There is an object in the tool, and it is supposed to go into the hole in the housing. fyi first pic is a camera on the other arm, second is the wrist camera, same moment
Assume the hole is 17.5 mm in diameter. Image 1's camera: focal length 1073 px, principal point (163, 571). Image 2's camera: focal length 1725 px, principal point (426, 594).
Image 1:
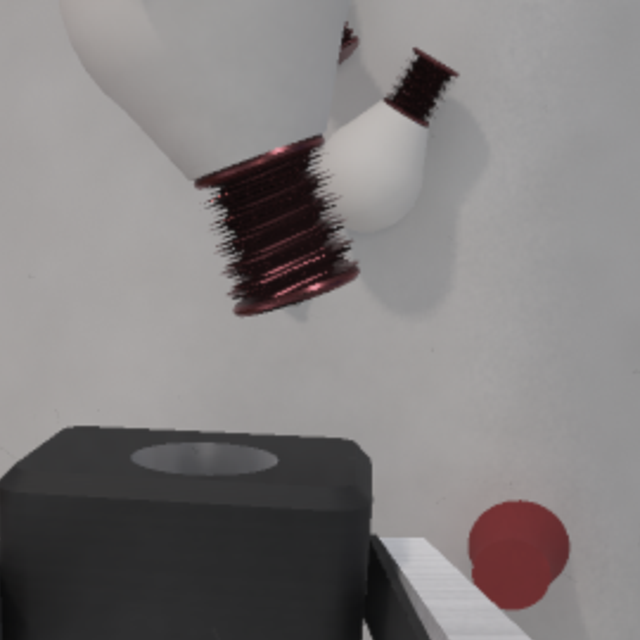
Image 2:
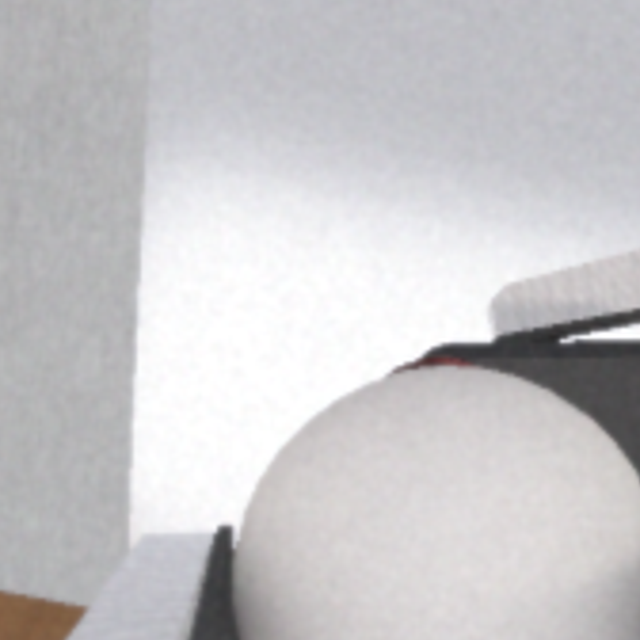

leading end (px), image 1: (297, 296)
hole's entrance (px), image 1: (204, 457)
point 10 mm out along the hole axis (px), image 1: (206, 373)
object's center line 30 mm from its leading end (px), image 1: (224, 43)
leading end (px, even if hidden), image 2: (437, 435)
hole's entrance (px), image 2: (572, 522)
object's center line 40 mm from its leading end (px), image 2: (449, 597)
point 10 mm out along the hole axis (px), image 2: (576, 525)
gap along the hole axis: 17.9 mm
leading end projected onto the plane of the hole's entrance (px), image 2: (443, 438)
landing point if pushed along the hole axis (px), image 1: (289, 438)

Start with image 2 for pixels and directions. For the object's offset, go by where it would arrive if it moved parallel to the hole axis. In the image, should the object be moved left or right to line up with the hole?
Right

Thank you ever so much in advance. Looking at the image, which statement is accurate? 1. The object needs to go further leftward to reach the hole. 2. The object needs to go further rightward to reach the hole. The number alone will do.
2

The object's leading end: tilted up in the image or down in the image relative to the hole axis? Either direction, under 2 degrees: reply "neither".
up

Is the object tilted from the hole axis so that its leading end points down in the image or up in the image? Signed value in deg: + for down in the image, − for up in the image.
-19

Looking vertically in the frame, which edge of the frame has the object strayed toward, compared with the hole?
The top edge

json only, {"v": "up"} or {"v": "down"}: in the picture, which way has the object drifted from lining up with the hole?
{"v": "up"}

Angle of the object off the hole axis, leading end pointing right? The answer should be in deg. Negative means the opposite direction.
-3

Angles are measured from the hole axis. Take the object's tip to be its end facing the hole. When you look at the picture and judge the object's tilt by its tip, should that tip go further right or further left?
The tip should go further right.

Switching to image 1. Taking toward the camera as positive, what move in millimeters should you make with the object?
13.0 mm
